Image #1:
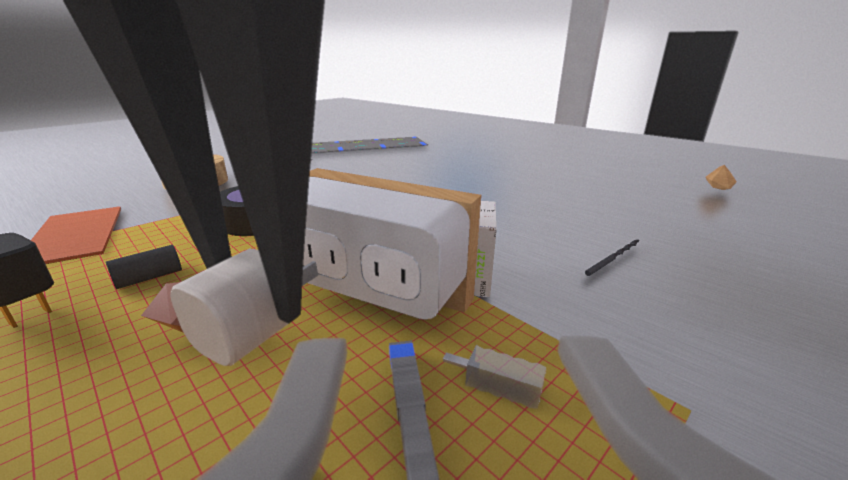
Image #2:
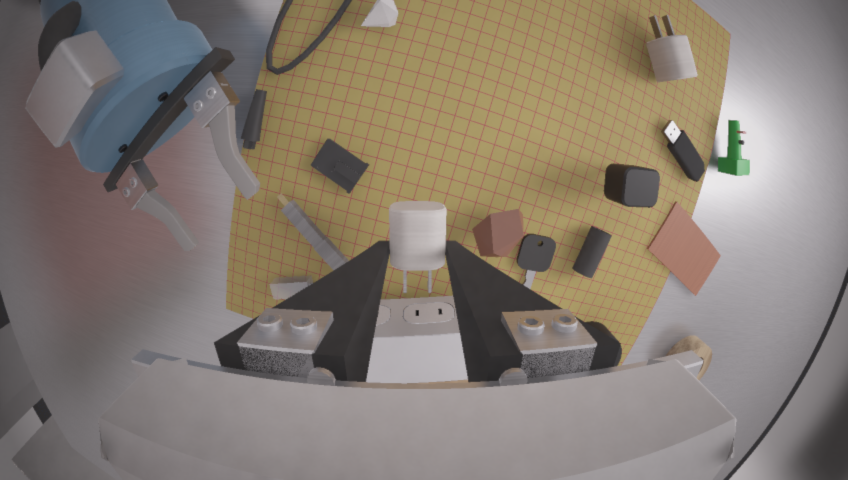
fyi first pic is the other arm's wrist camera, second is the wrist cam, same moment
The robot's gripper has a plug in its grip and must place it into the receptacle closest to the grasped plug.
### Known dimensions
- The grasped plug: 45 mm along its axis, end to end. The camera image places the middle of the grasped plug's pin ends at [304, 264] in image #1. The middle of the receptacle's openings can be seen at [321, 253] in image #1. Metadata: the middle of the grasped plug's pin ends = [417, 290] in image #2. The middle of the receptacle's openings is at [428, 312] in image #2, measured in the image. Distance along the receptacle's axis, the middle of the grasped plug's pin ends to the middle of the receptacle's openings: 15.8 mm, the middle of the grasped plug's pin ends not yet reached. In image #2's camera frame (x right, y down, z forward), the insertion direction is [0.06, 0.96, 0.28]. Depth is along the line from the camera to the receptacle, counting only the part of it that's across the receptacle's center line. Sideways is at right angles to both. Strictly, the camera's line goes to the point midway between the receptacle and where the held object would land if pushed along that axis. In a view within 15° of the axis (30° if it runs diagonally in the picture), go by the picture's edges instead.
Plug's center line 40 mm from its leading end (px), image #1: [214, 319]
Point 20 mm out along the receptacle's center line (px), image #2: [426, 279]
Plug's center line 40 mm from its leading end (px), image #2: [417, 215]
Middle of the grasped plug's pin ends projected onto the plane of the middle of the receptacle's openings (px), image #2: [419, 316]
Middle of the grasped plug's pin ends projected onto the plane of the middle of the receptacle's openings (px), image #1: [329, 248]
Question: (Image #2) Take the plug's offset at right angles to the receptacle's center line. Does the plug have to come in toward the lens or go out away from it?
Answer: out
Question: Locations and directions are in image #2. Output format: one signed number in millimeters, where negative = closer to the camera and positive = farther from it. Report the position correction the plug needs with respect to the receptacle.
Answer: 4
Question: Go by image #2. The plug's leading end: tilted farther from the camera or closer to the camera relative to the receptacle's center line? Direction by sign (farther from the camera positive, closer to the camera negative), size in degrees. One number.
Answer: -1.4
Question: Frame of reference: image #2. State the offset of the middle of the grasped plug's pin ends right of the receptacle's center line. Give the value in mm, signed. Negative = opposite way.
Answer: -5
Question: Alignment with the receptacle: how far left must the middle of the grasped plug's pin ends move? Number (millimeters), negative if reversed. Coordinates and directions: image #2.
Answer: -5
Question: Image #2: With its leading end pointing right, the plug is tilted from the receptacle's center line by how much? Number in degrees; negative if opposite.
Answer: -3.8
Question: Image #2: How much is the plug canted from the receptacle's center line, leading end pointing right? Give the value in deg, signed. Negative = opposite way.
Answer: -3.8
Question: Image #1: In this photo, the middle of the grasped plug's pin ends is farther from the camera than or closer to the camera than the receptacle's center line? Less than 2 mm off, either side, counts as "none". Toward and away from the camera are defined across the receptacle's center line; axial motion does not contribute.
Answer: Closer
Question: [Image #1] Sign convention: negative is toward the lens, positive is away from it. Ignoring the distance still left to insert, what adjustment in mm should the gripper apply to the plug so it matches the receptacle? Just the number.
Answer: 7
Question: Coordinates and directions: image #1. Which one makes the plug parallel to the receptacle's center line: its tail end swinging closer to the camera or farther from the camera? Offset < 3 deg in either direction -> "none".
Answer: Closer
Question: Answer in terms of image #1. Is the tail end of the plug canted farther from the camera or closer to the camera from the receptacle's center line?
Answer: Farther
